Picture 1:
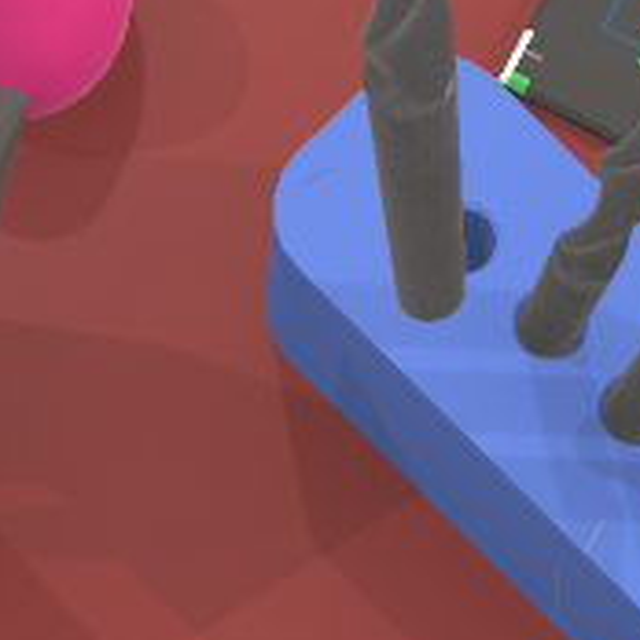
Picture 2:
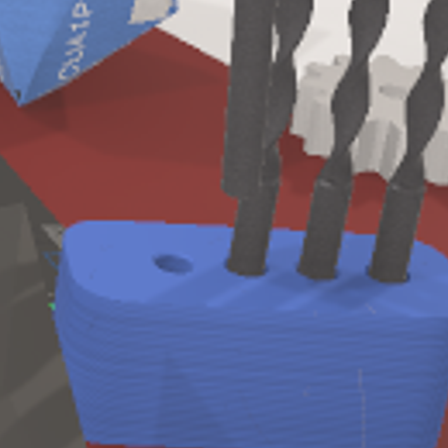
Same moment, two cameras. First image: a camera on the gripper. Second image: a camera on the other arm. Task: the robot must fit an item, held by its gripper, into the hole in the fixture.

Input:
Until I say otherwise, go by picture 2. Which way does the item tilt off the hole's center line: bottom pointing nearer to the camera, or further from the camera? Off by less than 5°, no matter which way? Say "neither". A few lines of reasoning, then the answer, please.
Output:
Bottom at [240, 190]
20 mm back along its center line: [250, 66]
If it were straight, that would be at [264, 59]
The difference has a component of 7.4 px nearer to the camera
At about 2.78 px/mm, that's 7.4 / 2.78 = 2.7 mm
Its top leans asin(2.7 / 20) = 8° that way, so its bottom points further from the camera
Answer: further
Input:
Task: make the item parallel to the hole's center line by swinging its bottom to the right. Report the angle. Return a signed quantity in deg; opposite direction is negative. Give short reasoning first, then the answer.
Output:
Bottom at [240, 190]
20 mm back along its center line: [250, 66]
If it were straight, that would be at [264, 59]
The difference has a component of 12.4 px to the left
At about 7.5 px/mm, that's 12.4 / 7.5 = 1.7 mm
Its top leans asin(1.7 / 20) = 5° that way, so its bottom points to the right
Answer: -5
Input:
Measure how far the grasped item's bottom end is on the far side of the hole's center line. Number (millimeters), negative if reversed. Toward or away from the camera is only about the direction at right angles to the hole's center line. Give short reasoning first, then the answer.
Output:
Picture 2: bottom at [240, 190], hole at [174, 262]
Picture 1: bottom at [431, 289], hole at [464, 238]
Let g be the gap along the axis, d the offset away from picture 2's camera, and s the offset to the right in picture 2
s ≈ 7.6 mm
In picture 2 it looks 11.4 mm out along the axis: 0.88 g + 0.47 d - 0.01 s = 11.4
In picture 1 it looks -1.2 mm across the axis (right is positive): 0.66 d + 0.75 s = -1.2
Solving: g = 18.6 mm, d = -10.5 mm
Answer: -10.5
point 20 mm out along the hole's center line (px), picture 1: [500, 135]
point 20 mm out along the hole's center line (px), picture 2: [194, 141]
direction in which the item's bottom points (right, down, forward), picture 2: [0.02, 0.85, 0.52]
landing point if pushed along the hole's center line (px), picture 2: [220, 304]
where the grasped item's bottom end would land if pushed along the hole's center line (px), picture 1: [406, 366]
